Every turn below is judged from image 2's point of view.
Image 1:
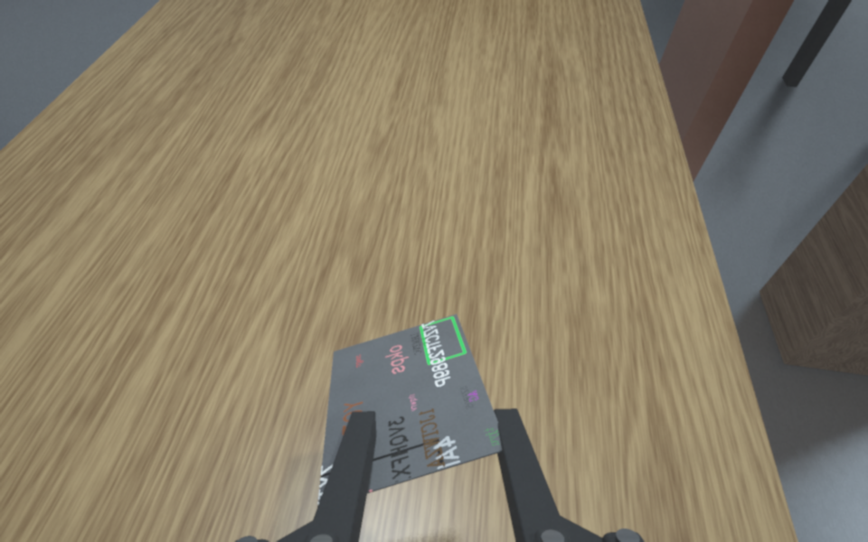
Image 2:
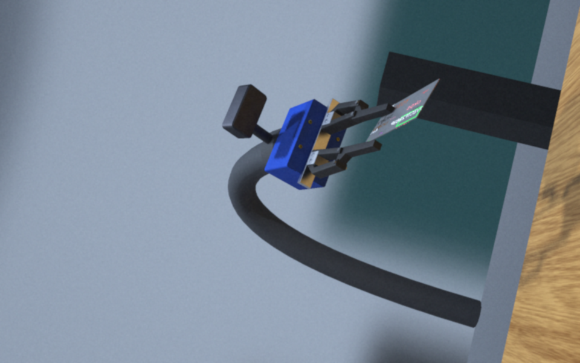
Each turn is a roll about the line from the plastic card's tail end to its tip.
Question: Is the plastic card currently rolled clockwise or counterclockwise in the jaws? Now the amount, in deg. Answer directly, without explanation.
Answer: Clockwise, 15°
